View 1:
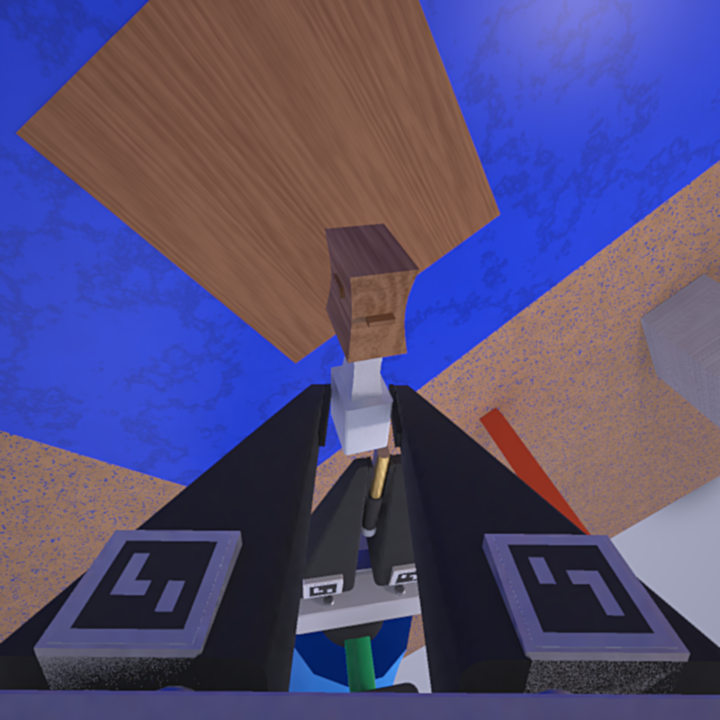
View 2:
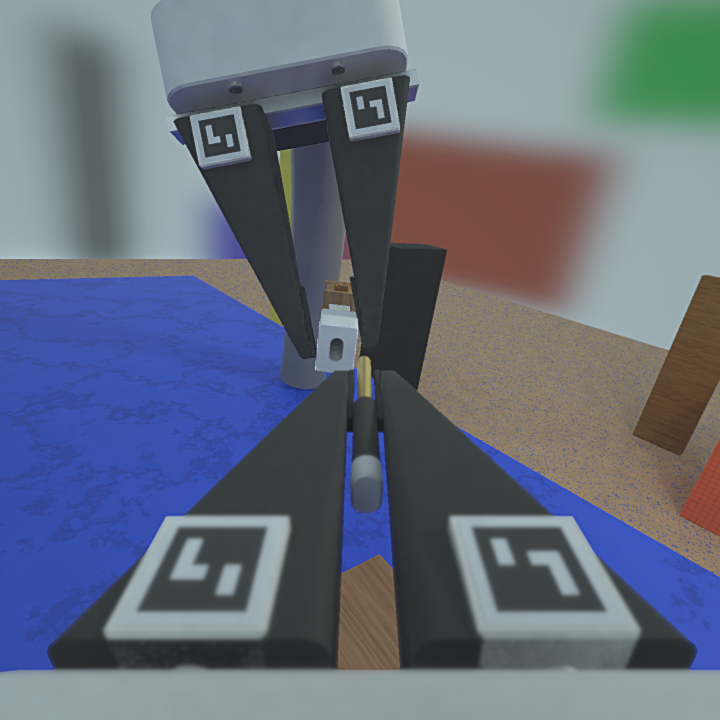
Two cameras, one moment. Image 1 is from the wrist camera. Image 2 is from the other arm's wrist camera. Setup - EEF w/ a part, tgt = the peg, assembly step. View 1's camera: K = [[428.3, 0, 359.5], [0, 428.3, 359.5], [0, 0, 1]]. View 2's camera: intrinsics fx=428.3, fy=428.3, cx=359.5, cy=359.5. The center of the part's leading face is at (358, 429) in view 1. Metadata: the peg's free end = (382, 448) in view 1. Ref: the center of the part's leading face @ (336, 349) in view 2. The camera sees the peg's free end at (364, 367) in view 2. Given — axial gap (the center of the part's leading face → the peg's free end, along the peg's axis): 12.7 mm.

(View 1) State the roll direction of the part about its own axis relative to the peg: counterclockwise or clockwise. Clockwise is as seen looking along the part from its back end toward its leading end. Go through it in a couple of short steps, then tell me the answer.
Across its leading end, its midline runs from (337, 433) to (378, 424)
Matched to the peg, that would run from (336, 431) to (379, 426)
So it's rolled about 7° counterclockwise
Answer: Counterclockwise
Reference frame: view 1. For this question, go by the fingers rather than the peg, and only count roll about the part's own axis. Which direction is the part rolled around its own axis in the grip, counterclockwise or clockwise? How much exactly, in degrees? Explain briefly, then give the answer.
Across its leading end, its midline runs from (337, 433) to (378, 424)
Square in the fingers, that would run from (336, 428) to (379, 429)
So it's rolled about 17° counterclockwise
Answer: 17° counterclockwise
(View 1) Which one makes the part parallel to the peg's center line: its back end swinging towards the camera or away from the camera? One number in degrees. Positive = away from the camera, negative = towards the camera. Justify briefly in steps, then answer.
Leading end at (358, 429)
50 mm back along its center line: (366, 289)
If it were straight, that would be at (374, 295)
The difference has a component of 4.5 px away from the camera
At about 2.54 px/mm, that's 4.5 / 2.54 = 1.8 mm
Its back end leans asin(1.8 / 50) = 2° that way, so its leading end points towards the camera
Answer: -2
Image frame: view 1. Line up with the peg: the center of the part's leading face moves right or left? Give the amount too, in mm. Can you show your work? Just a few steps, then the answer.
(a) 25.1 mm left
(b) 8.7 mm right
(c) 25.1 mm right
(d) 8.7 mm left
Leading end at (358, 429), peg at (382, 448)
Gap along the axis ≈ 12.7 mm
Pushed straight on, it lands at (355, 452)
Its miss has a component of 26.4 px left
Scale that way ≈ 3.03 px/mm
Offset = 26.4 / 3.03 = 8.7 mm
Answer: b
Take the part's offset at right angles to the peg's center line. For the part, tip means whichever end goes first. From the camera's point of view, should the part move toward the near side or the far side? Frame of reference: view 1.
Toward the far side.
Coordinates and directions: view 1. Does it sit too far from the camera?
No.
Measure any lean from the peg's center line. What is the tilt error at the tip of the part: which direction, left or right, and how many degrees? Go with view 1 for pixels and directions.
Right, 3°
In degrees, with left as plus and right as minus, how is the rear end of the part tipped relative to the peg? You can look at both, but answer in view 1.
+3°
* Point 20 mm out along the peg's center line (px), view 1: (390, 409)
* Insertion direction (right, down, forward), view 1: [-0.08, 0.72, 0.69]
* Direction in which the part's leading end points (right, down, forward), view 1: [-0.04, 0.75, 0.66]
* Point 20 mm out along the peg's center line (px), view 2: (363, 343)
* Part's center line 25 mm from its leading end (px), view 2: (337, 327)
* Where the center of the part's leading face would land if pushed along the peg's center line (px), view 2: (334, 366)
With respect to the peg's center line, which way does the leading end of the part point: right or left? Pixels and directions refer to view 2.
Right
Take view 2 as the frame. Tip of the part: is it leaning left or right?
Right.
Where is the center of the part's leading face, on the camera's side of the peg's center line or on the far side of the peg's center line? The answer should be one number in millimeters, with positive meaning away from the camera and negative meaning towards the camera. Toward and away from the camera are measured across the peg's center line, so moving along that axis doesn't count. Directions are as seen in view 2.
-0.1
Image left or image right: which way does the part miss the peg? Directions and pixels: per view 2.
Image left
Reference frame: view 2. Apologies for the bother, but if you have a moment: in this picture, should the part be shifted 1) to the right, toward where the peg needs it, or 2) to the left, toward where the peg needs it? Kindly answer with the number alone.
1
